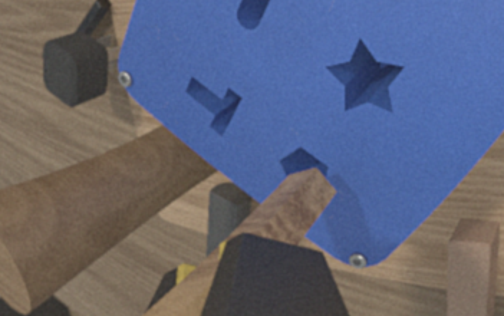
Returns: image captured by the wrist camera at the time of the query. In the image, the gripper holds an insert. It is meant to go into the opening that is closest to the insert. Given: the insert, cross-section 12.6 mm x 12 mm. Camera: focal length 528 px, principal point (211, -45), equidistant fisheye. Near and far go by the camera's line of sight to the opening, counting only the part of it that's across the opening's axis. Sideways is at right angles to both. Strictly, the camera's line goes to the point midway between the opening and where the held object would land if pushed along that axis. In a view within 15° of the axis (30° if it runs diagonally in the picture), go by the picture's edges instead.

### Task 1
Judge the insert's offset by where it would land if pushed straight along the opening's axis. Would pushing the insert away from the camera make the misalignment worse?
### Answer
No

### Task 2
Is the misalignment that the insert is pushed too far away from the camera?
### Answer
No

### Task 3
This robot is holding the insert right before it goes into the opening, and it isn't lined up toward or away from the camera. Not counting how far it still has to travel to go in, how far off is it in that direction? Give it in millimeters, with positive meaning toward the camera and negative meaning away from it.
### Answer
+6.0 mm

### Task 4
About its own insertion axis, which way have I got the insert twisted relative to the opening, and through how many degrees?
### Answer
Clockwise, through 16 degrees.

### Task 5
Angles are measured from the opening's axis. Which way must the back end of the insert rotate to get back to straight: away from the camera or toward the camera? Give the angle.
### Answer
Away from the camera, 8°

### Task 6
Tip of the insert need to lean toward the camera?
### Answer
Yes

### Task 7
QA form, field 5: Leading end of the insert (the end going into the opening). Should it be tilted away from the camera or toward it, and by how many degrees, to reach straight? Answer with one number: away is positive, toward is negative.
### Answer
-8°

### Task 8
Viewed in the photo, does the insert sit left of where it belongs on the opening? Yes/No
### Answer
No

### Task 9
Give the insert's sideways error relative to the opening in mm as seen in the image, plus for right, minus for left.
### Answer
+4.4 mm

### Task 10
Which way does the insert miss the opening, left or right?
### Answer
right
